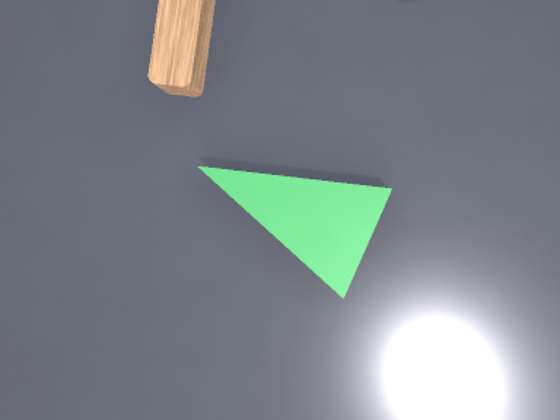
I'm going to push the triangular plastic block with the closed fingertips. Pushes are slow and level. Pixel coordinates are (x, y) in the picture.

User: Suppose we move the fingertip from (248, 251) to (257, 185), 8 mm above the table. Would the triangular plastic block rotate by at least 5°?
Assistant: Yes
